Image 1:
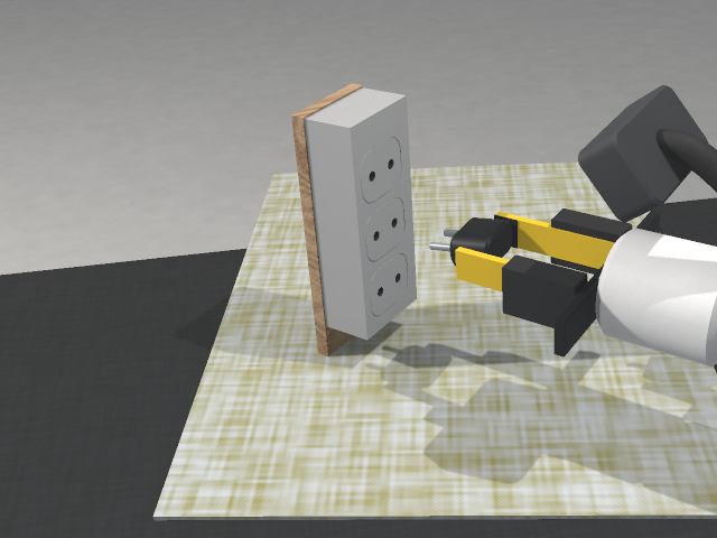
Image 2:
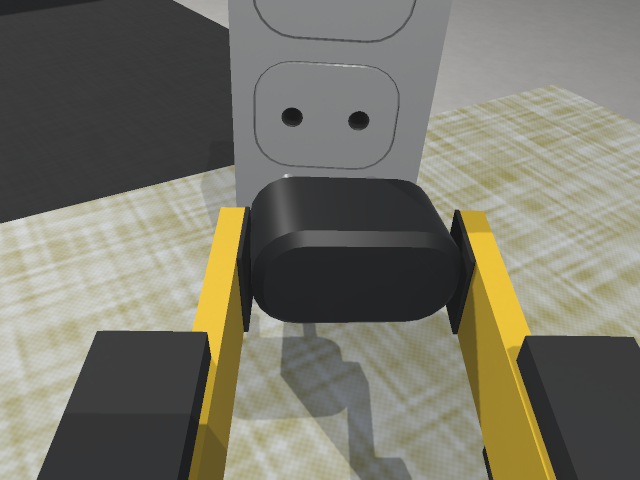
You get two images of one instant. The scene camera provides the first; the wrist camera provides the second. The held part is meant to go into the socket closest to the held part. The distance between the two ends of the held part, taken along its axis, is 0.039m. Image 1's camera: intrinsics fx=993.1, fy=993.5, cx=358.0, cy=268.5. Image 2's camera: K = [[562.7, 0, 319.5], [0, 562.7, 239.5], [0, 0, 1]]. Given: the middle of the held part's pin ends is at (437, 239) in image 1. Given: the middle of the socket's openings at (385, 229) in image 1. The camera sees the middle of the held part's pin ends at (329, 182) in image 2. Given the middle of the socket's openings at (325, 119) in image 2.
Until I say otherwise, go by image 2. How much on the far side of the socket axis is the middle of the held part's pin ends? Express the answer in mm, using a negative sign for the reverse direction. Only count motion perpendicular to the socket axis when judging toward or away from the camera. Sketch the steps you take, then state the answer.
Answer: Image 2: tip at (329, 182), socket at (325, 119)
Image 1: tip at (437, 239), socket at (385, 229)
Let g be the gap along the axis, d the offset away from image 2's camera, and s the offset to the right in image 2
s ≈ 0.7 mm
In image 2 it looks 14.3 mm out along the axis: 0.45 g + 0.89 d = 14.3
In image 1 it looks 30.5 mm out along the axis: 0.85 g + 0.32 d + 0.42 s = 30.5
Solving: g = 36.4 mm, d = -2.3 mm
Answer: -2.3
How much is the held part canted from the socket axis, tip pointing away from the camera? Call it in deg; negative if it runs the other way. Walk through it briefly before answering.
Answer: If it were straight, the held part would be seen about 33° from end-on
It's seen about 29° from end-on
Its back end leans 33 - 29 = 4° toward the camera, so its tip points away from the camera
Answer: 4
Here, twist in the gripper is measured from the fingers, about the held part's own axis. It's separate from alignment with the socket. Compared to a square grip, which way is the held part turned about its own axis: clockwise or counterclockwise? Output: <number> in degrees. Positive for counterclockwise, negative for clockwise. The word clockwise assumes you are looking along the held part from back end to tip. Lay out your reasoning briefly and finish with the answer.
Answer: Across its tip, its midline runs from (279, 180) to (378, 183)
Square in the fingers, that would run from (279, 184) to (378, 180)
So it's rolled about 4° clockwise
Answer: -4
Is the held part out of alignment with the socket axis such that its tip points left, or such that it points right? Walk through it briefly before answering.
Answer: Tip at (329, 182)
30 mm back along its center line: (351, 256)
If it were straight, that would be at (331, 268)
The difference has a component of 20.1 px right
At about 5.3 px/mm, that's 20.1 / 5.3 = 3.8 mm
Its back end leans asin(3.8 / 30) = 7° that way, so its tip points left
Answer: Left
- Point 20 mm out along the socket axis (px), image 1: (413, 236)
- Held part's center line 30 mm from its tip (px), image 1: (485, 243)
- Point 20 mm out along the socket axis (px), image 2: (326, 154)
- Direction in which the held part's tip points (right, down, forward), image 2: [-0.12, -0.55, 0.83]
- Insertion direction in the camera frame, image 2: [0.00, -0.63, 0.78]
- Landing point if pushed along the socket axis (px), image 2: (327, 111)
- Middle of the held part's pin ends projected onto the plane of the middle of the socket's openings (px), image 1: (385, 225)
